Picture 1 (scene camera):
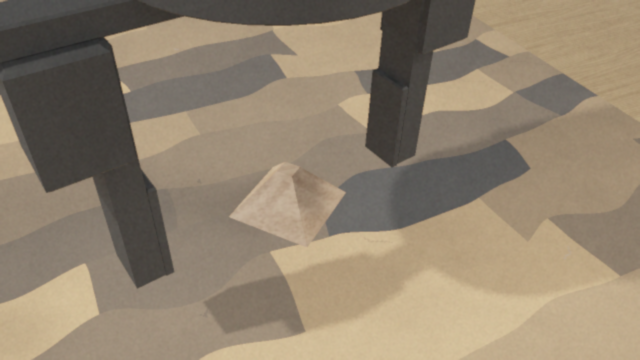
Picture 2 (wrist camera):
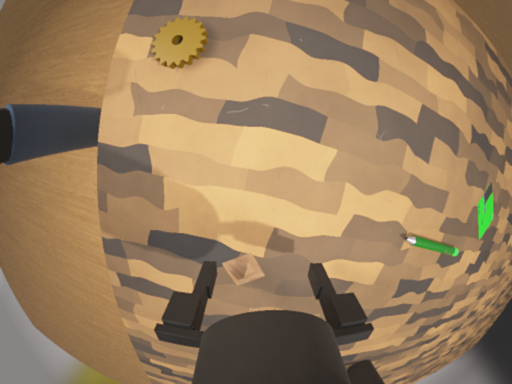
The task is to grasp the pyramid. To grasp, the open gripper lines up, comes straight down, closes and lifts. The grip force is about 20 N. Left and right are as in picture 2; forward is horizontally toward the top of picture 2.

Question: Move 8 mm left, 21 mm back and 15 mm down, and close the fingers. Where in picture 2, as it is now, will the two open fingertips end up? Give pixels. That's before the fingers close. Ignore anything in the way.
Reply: (212, 275) and (292, 277)

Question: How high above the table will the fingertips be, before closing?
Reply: 11 mm

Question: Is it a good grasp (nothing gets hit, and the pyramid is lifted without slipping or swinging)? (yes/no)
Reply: no

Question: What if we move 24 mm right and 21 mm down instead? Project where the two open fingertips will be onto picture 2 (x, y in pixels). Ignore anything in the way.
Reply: (248, 254) and (328, 253)

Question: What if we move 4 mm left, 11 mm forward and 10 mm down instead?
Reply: (212, 249) and (302, 251)
